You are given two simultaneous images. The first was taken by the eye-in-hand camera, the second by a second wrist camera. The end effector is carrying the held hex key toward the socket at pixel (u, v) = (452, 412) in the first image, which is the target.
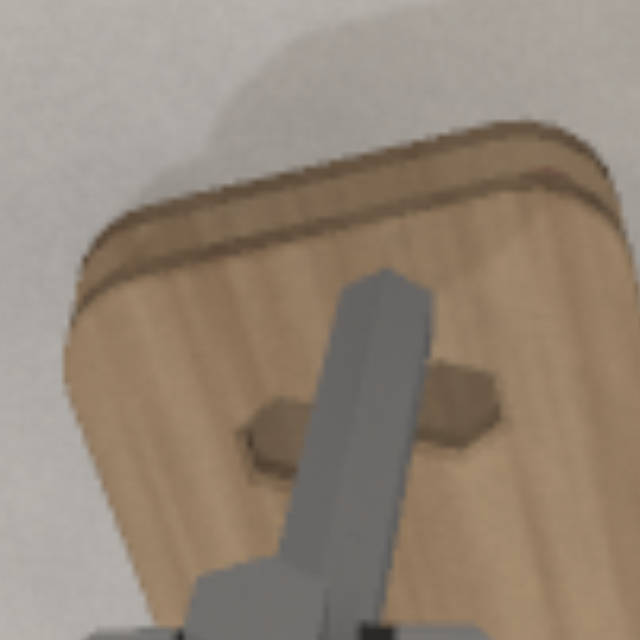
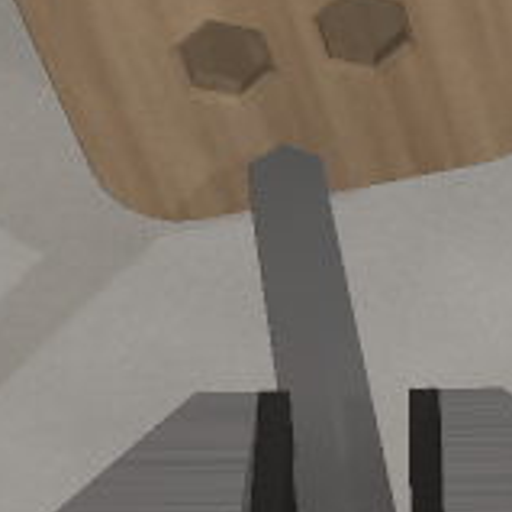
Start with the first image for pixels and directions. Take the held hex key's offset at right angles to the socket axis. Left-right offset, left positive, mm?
4.1 mm

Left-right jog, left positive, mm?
-4.1 mm

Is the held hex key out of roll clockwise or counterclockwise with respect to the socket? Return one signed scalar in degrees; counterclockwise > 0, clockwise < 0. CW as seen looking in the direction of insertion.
-13

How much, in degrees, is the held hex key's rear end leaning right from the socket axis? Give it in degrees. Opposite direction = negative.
-9

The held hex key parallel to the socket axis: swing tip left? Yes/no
yes

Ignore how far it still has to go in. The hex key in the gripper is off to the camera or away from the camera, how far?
To the camera, 10.7 mm.

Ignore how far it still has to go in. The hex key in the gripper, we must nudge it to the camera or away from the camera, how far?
Away from the camera, 10.7 mm.

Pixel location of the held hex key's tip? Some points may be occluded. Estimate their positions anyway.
(388, 308)

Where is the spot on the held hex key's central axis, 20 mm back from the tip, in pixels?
(350, 486)

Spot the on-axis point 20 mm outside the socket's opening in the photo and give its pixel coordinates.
(466, 569)

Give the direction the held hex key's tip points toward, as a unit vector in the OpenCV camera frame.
[0.13, -0.64, 0.76]

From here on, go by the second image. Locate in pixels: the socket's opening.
(224, 64)

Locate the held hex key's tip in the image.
(284, 176)

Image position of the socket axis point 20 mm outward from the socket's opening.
(205, 215)

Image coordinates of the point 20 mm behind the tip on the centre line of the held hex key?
(309, 313)

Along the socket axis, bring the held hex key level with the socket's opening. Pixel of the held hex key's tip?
(286, 158)

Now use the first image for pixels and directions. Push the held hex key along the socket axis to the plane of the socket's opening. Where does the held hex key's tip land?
(387, 290)
